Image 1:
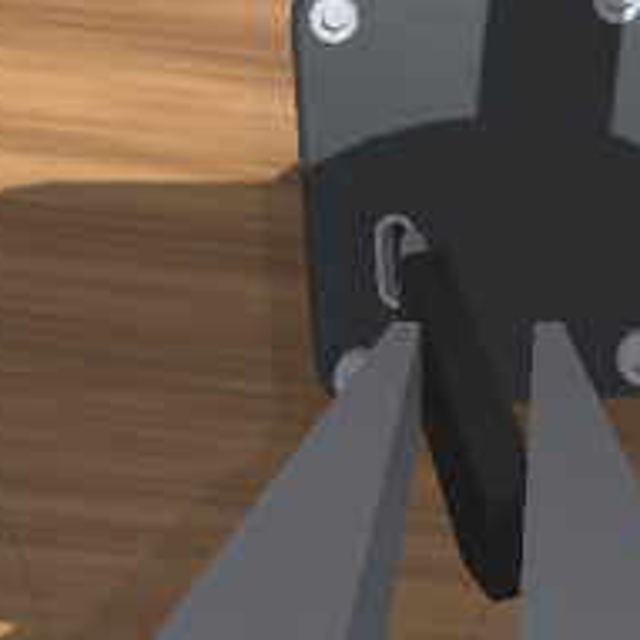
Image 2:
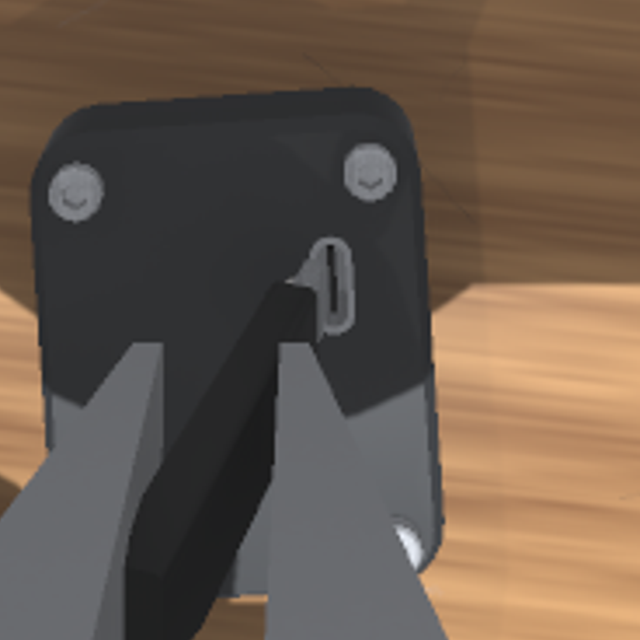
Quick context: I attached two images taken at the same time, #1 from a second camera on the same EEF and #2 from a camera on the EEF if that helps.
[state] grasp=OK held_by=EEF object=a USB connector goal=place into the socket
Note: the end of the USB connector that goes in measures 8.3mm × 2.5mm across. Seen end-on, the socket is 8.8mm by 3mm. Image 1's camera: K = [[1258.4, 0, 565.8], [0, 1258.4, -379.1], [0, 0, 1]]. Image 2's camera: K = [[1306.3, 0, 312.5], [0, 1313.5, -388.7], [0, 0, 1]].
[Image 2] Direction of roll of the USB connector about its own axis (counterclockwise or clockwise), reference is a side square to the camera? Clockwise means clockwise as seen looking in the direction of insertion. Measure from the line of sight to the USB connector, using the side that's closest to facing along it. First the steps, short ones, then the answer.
Across its leading end, its midline runs from (303, 294) to (326, 298)
Square to the camera, that would run from (304, 289) to (324, 303)
So it's rolled about 27° counterclockwise
Answer: Counterclockwise

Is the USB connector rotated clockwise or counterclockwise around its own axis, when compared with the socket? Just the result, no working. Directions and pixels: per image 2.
Clockwise

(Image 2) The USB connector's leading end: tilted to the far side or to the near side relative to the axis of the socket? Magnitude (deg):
1 degree to the near side

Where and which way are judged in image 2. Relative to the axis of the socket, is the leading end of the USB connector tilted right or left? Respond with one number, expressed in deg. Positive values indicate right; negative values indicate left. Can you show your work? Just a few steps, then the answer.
Leading end at (314, 296)
30 mm back along its center line: (212, 486)
If it were straight, that would be at (315, 488)
The difference has a component of 103.2 px left
At about 12.13 px/mm, that's 103.2 / 12.13 = 8.5 mm
Its rear end leans asin(8.5 / 30) = 16° that way, so its leading end points right
Answer: 16

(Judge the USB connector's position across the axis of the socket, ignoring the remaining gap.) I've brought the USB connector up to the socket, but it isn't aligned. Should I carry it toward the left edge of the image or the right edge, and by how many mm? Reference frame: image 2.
The right edge, 1.9 mm

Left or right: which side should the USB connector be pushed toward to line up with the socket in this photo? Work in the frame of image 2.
right

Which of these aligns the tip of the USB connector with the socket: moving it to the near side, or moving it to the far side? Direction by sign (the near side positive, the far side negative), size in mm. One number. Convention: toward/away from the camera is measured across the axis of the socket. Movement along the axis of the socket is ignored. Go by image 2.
0.2
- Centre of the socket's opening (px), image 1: (396, 261)
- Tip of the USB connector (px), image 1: (411, 267)
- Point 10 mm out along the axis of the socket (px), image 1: (383, 310)
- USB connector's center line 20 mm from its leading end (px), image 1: (447, 368)
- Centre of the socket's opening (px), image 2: (332, 285)
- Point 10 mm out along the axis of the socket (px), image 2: (333, 337)
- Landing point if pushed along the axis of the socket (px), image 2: (314, 287)
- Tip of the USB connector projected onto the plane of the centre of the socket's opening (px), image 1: (413, 259)
